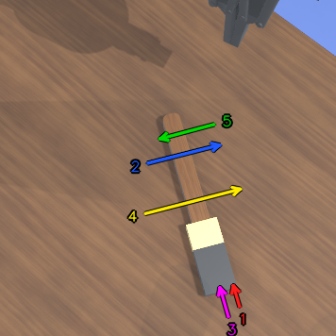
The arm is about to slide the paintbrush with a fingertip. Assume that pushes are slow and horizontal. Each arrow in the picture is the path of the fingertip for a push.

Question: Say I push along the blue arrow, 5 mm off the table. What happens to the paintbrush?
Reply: It slides, and turns clockwise by about 30° (seen from above).
